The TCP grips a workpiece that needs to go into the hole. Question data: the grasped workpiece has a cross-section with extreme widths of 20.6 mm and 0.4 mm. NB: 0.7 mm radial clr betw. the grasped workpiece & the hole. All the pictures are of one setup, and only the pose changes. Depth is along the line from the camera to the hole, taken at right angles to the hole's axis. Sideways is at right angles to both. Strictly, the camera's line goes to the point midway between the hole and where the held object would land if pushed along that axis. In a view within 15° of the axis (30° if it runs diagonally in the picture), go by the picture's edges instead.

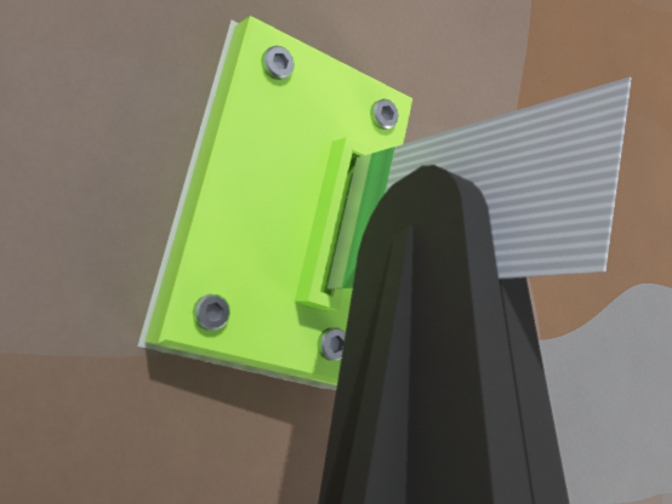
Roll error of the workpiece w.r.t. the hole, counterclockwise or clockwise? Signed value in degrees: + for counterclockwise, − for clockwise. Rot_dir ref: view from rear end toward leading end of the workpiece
0.0
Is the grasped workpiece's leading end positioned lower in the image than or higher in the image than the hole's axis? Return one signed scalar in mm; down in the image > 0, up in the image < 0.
0.0
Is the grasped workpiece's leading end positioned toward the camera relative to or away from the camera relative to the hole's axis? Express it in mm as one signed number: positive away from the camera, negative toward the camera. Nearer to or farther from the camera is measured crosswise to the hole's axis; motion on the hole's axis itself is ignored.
0.0
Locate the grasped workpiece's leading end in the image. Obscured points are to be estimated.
(343, 222)
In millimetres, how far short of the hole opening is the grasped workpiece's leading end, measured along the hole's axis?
0.2 mm

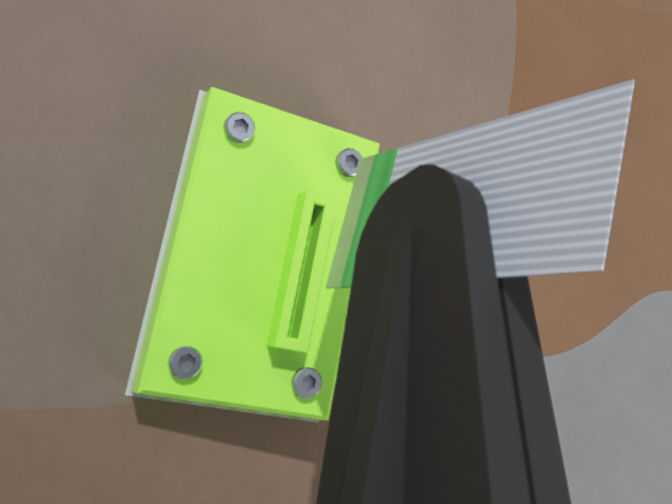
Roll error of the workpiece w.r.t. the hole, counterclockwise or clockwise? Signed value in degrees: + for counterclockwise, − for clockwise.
-5.0
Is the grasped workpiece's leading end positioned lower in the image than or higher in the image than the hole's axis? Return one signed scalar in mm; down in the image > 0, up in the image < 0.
-5.9
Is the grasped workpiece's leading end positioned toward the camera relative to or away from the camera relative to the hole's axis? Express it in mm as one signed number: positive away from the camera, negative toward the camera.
2.5
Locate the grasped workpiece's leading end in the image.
(344, 222)
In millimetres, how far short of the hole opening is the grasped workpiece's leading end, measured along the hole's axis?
12.6 mm

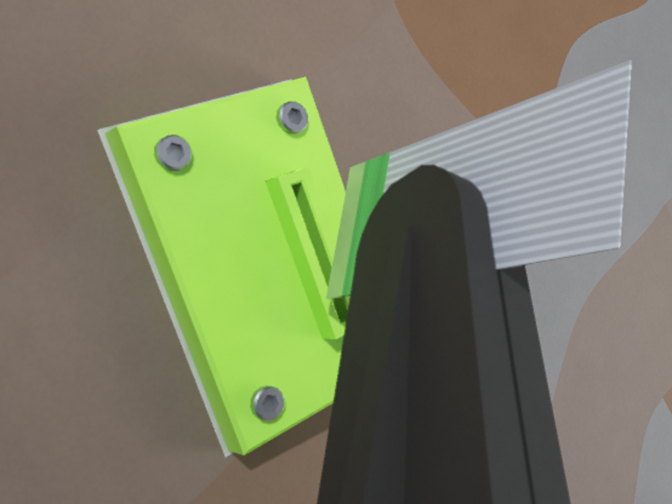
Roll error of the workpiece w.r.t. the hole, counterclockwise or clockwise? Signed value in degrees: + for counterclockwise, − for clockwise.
-37.3
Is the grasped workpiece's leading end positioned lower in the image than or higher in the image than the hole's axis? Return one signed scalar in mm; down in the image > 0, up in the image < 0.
-2.8
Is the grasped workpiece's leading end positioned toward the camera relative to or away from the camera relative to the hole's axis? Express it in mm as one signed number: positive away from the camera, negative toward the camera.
1.6
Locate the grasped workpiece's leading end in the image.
(339, 231)
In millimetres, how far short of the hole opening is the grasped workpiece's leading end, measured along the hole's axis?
3.1 mm

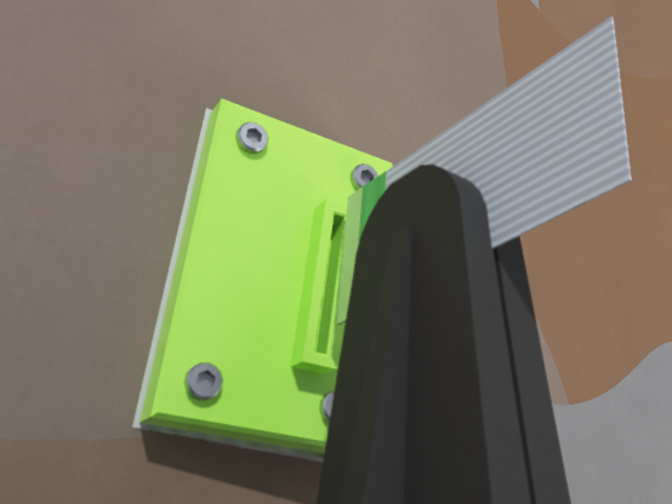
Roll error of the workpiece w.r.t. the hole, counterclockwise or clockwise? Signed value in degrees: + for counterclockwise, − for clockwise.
0.5
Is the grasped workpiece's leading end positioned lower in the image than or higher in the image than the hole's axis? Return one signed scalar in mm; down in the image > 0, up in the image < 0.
-1.9
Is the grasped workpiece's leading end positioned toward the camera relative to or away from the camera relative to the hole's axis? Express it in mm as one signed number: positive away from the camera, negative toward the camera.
1.6
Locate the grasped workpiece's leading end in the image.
(343, 258)
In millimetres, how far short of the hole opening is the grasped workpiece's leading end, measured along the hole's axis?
3.5 mm

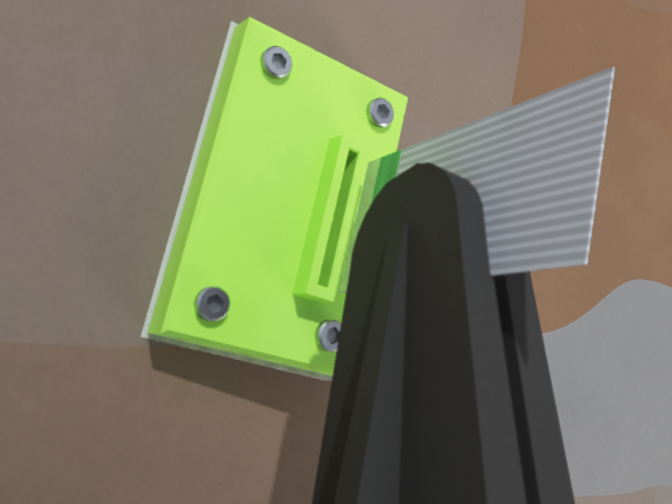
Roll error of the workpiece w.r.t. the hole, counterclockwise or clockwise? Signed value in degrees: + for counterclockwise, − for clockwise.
0.0
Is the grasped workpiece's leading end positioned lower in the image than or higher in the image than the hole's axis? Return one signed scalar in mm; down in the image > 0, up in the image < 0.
1.8
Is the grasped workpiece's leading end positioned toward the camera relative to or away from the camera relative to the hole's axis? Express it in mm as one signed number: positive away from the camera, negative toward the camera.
0.2
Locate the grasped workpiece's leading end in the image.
(355, 226)
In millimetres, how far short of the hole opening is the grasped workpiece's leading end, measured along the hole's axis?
3.5 mm

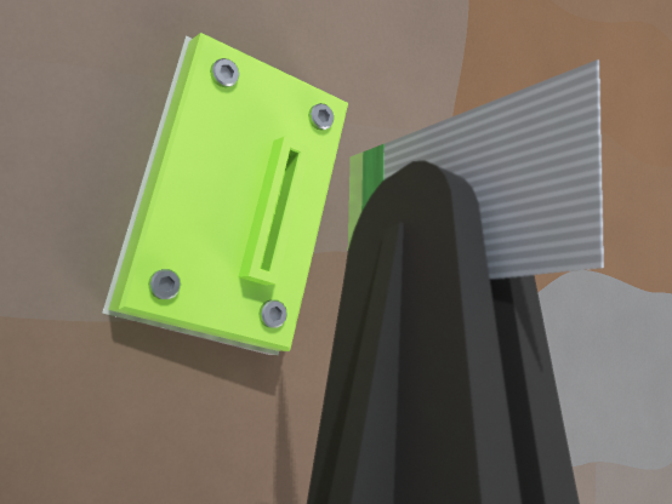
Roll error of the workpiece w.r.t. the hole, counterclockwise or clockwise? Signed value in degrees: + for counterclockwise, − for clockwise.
12.2
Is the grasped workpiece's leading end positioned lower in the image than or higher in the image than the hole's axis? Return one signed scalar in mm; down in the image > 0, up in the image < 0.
4.6
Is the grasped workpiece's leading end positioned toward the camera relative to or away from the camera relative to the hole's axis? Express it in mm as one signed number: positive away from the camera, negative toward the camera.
-1.9
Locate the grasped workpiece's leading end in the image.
(349, 224)
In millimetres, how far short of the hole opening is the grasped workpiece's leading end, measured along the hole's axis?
23.6 mm

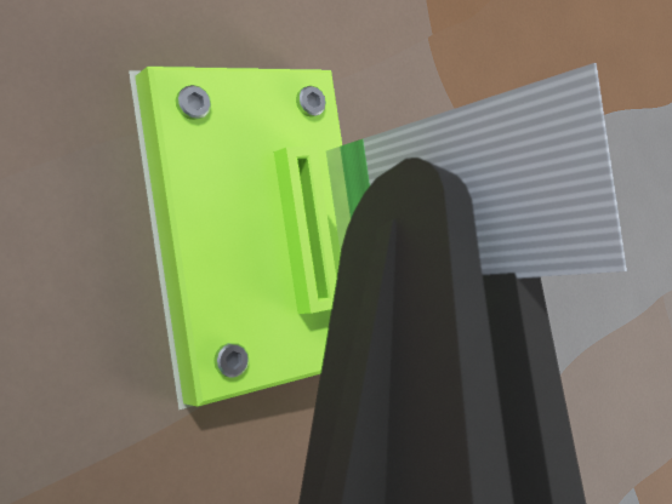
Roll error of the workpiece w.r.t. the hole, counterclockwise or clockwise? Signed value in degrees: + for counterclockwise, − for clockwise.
0.0
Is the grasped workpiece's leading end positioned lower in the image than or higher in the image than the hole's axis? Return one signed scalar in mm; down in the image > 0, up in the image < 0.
-0.6
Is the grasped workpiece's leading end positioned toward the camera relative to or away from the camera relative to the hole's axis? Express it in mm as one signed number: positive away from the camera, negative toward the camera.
0.3
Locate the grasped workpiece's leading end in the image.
(336, 219)
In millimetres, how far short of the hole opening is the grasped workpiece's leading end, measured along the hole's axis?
6.5 mm

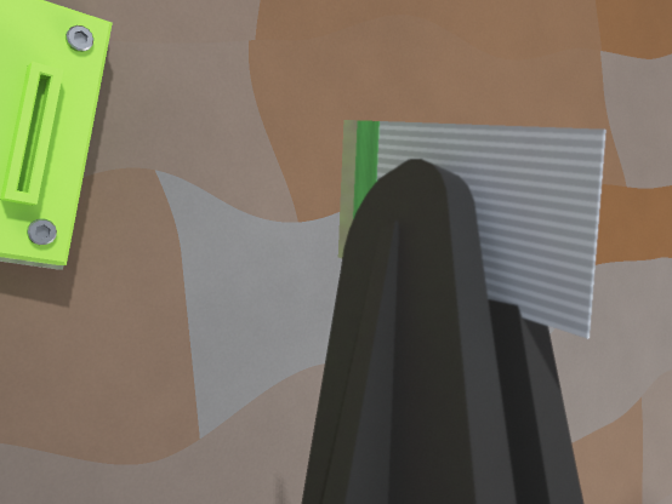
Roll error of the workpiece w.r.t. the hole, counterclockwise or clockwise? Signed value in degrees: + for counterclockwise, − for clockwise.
11.8
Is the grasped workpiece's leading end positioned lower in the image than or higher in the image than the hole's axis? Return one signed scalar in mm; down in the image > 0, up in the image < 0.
23.2
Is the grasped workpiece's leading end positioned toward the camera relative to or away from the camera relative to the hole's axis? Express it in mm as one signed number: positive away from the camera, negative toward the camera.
24.6
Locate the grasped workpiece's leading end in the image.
(342, 189)
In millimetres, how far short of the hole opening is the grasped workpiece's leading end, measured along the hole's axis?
Unclear from nearly end-on: roughly 43 to 60 mm. A side view would help.
